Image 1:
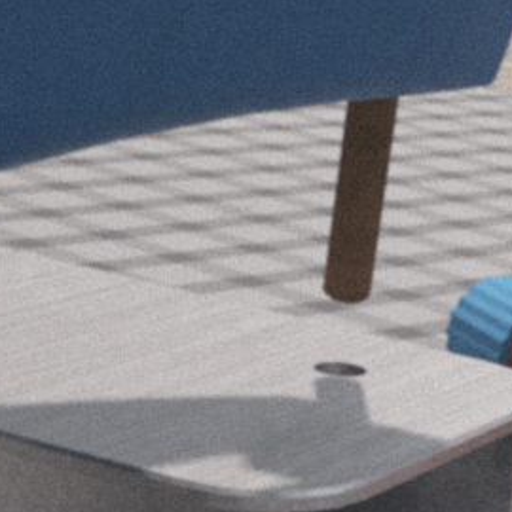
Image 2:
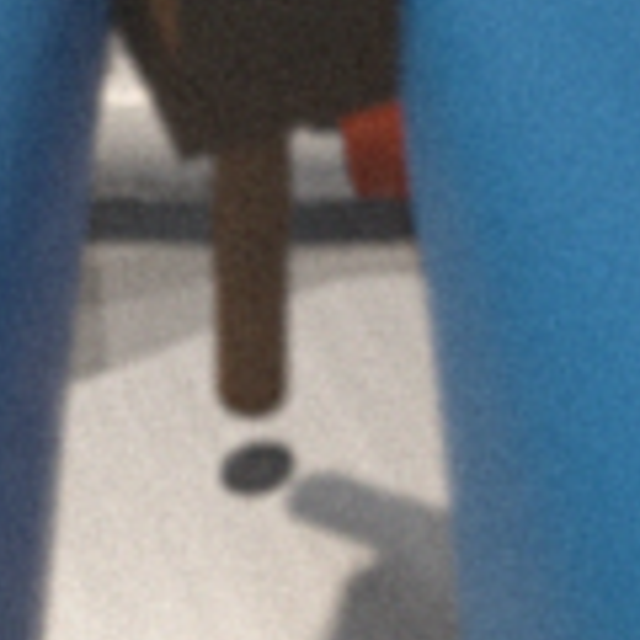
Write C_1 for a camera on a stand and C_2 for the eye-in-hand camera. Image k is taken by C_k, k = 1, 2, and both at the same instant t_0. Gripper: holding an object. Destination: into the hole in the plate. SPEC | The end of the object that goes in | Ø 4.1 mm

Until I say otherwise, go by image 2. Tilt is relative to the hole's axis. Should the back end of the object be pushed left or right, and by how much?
Left, 10.9°
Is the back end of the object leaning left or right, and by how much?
Right, 10.9°
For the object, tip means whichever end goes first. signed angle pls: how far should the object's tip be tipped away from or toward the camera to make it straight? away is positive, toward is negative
-9.7°
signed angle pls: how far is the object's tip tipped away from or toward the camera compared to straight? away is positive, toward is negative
+9.7°
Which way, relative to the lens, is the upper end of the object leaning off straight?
Toward the lens
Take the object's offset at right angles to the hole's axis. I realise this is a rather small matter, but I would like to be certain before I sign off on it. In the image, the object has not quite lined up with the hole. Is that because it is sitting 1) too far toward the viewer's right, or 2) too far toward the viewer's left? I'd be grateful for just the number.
1
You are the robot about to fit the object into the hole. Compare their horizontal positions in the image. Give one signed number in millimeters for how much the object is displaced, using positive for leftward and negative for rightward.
-1 mm
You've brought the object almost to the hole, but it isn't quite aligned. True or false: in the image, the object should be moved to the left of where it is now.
True
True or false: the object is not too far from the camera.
True
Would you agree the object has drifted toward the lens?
Yes
